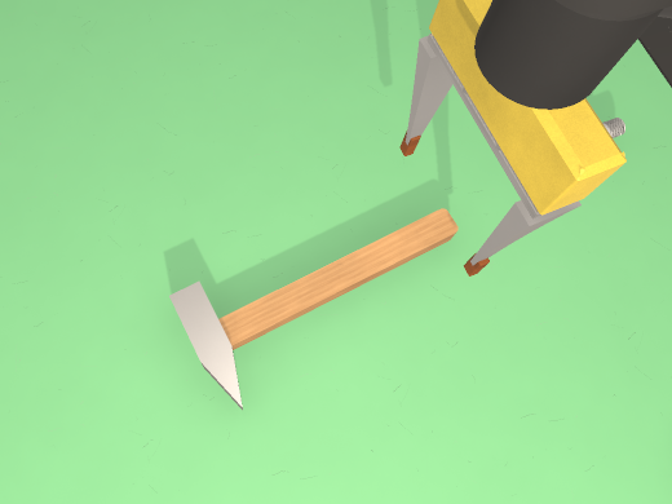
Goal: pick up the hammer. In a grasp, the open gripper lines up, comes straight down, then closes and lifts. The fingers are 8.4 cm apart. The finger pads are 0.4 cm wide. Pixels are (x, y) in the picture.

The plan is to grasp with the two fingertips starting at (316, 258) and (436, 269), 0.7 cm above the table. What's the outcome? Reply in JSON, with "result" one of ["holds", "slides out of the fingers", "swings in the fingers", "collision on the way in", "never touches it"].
{"result": "swings in the fingers"}
